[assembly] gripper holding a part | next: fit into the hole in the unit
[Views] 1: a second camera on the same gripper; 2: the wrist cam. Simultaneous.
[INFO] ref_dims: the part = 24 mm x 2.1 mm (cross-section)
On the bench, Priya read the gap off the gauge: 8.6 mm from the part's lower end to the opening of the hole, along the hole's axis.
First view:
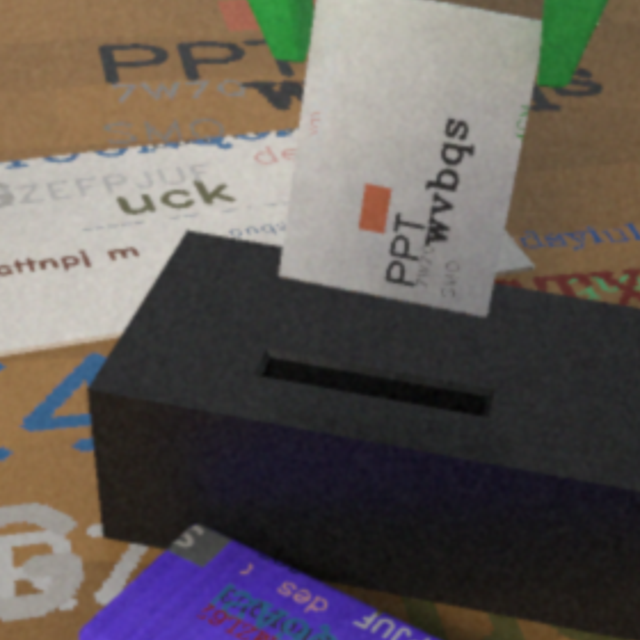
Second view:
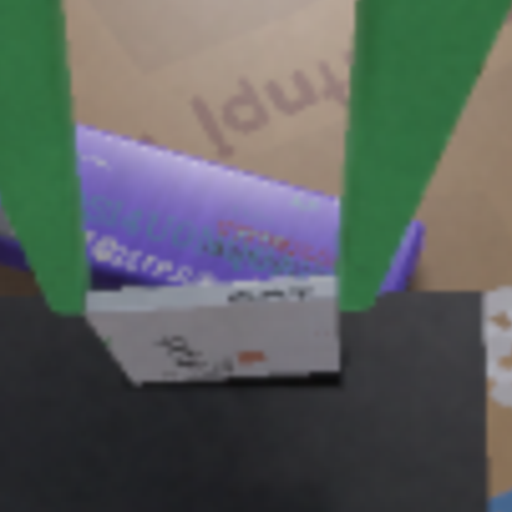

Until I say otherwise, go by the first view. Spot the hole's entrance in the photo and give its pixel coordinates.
[375, 382]

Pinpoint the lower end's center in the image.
[383, 295]

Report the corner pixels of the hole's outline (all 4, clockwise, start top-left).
[270, 352], [488, 391], [483, 413], [260, 372]

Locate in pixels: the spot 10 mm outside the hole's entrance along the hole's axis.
[380, 309]

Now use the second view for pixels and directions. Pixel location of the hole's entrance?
[234, 368]

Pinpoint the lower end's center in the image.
[235, 368]

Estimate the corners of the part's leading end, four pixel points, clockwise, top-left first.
[133, 365], [338, 353], [339, 371], [133, 383]

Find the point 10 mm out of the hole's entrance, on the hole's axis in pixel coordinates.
[230, 323]

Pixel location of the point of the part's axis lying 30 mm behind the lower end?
[210, 300]

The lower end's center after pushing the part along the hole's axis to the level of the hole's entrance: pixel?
[238, 405]

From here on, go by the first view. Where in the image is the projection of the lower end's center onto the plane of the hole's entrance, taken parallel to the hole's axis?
[378, 356]

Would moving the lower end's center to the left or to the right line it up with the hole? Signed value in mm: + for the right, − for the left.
-0.2

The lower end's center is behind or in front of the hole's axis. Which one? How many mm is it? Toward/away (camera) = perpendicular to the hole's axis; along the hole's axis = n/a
Behind, 5.1 mm

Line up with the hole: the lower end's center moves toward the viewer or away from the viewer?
Toward

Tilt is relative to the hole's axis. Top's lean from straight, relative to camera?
17.7° away from the camera.

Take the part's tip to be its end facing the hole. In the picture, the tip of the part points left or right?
left

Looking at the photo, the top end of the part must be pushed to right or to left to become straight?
left

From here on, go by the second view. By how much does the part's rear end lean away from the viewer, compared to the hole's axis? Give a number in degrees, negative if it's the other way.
-18.0

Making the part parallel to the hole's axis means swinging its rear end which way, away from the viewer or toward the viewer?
Away
